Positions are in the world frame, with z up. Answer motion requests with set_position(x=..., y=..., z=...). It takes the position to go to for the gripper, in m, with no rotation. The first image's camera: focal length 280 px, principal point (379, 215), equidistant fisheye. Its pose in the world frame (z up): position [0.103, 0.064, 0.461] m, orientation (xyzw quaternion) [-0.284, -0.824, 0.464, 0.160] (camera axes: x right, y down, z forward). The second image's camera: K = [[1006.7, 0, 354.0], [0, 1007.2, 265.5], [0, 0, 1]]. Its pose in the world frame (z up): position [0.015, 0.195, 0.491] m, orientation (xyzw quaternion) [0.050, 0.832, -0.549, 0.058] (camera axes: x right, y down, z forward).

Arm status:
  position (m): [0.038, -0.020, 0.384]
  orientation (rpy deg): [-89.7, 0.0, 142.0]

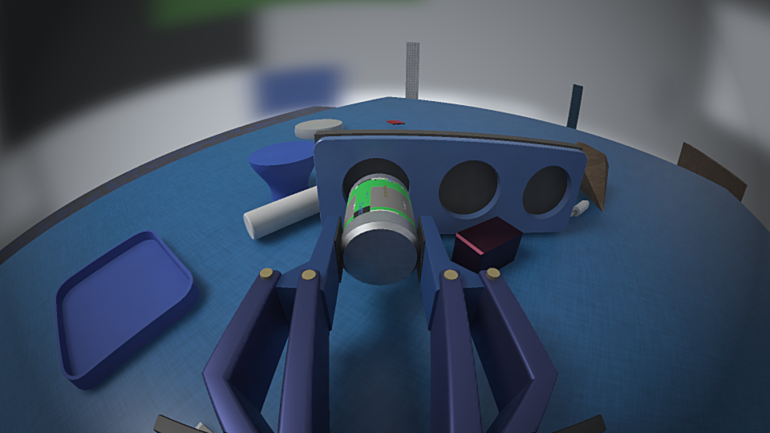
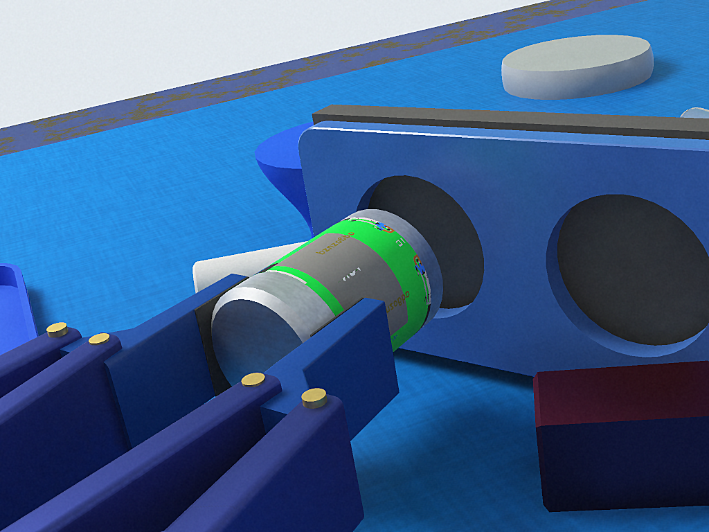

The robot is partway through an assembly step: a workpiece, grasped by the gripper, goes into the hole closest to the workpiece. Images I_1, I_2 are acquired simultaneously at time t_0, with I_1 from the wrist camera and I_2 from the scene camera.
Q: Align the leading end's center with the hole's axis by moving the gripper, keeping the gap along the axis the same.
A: set_position(x=0.039, y=-0.021, z=0.383)

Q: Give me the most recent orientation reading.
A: [-89.7, 0.0, 142.0]

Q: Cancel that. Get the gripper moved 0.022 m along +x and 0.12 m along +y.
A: set_position(x=0.060, y=0.100, z=0.384)
